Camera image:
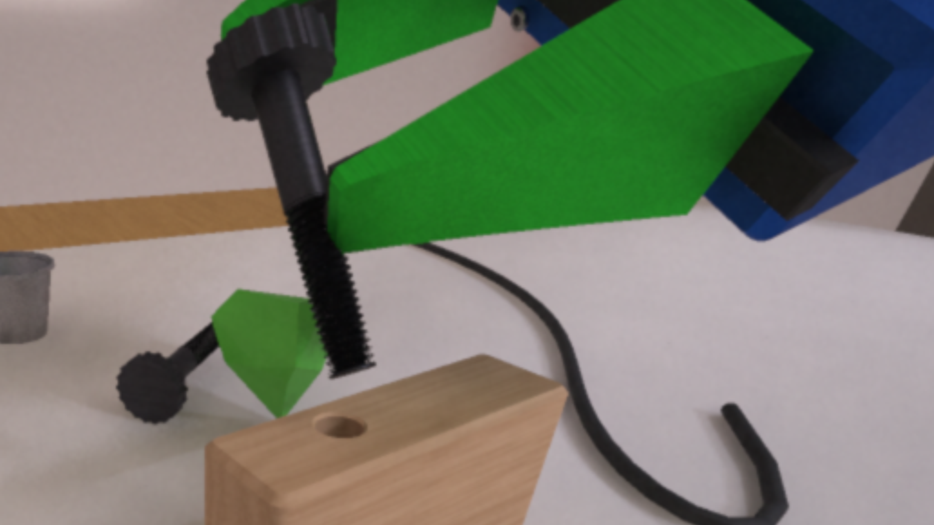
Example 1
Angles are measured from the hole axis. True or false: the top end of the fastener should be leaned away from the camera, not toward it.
False

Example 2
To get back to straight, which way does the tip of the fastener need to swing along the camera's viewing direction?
Away from the camera

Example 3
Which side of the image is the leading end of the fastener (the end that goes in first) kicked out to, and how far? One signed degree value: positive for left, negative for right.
-22°

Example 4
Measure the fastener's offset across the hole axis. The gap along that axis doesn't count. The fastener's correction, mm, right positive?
-1 mm

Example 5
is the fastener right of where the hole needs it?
yes

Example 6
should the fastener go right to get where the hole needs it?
no
